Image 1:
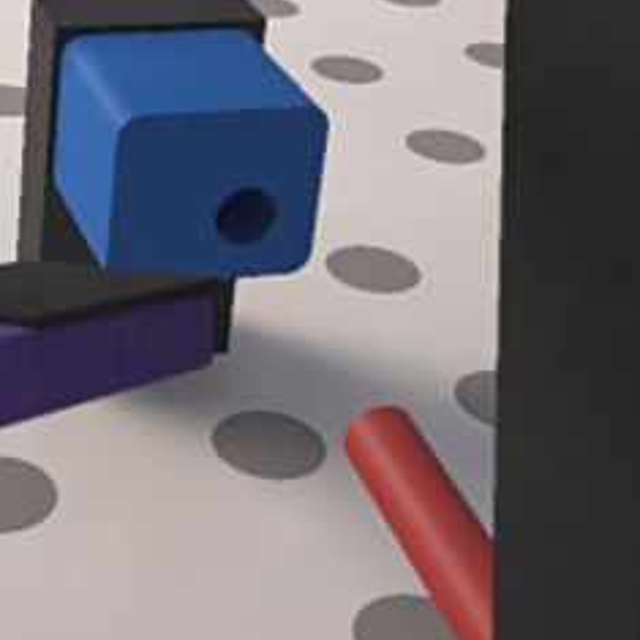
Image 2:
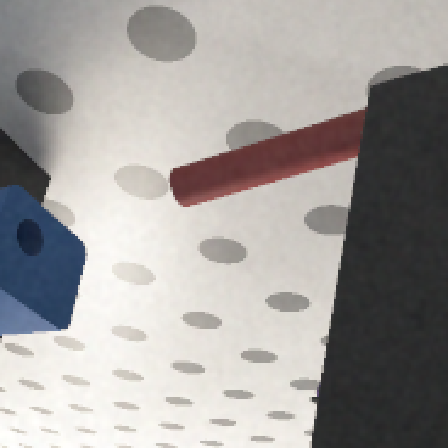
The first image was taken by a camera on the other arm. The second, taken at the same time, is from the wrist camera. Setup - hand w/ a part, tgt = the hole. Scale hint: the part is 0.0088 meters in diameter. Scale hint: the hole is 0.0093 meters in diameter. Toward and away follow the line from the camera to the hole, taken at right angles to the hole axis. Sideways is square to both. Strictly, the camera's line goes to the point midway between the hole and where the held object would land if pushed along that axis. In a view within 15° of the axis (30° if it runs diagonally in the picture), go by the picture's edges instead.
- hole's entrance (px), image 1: x=245, y=216
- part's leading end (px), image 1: x=377, y=435
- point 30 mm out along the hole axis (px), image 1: x=331, y=330
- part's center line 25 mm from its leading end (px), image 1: x=476, y=590
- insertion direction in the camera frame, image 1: [-0.27, -0.39, 0.88]
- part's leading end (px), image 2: x=180, y=187
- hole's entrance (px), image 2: x=30, y=237
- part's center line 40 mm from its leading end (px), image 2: x=353, y=135
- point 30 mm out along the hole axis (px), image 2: x=120, y=217
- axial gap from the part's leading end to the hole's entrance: 45 mm
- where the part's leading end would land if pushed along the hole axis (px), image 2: x=35, y=222
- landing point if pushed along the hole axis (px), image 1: x=241, y=246
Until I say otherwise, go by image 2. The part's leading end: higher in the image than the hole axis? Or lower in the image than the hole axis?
higher
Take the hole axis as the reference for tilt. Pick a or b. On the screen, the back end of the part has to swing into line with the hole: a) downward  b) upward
a
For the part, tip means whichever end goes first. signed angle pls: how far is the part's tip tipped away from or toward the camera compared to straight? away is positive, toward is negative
-3°
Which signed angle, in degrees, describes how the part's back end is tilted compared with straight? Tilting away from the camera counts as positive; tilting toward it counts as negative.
+3°
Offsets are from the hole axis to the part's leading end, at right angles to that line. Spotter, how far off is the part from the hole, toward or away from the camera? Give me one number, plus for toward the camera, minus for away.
-3 mm
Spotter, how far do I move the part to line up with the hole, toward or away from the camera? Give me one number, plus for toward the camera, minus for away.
+3 mm
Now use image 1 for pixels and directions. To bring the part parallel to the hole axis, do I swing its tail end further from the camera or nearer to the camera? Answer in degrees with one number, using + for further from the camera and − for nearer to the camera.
-2
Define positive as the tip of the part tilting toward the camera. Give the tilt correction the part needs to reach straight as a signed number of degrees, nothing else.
-2
